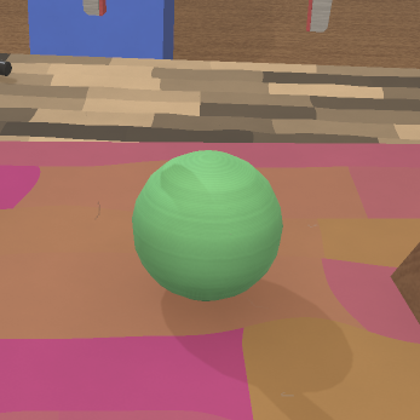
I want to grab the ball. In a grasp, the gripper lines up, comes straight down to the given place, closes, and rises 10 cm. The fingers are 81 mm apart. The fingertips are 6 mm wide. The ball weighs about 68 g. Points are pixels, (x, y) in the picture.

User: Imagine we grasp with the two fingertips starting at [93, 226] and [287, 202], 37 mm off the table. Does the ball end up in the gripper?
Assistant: Yes.
